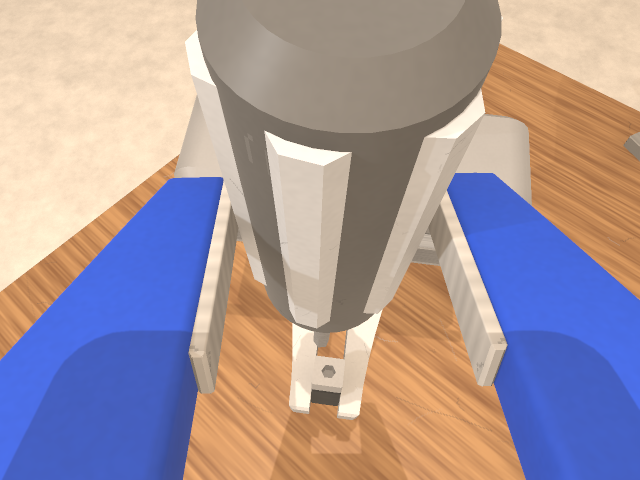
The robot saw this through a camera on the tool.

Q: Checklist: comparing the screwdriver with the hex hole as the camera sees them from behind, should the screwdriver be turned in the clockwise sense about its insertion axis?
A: Yes
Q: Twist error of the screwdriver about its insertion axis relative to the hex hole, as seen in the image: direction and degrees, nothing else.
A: counterclockwise 14.0°
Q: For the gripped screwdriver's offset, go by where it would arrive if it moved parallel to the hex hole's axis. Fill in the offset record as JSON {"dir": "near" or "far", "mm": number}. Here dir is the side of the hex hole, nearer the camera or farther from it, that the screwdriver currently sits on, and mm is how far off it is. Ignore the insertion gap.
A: {"dir": "far", "mm": 1.5}
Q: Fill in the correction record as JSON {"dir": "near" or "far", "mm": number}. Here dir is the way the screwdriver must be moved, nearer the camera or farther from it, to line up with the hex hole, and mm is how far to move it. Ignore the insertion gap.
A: {"dir": "near", "mm": 1.5}
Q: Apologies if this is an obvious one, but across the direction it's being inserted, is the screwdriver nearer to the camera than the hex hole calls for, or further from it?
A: further
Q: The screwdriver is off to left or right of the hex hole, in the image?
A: Left
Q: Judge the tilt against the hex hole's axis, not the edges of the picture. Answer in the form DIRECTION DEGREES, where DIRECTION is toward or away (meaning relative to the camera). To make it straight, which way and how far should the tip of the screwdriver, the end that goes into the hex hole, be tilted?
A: toward 7.5
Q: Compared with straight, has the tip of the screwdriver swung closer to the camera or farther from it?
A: farther
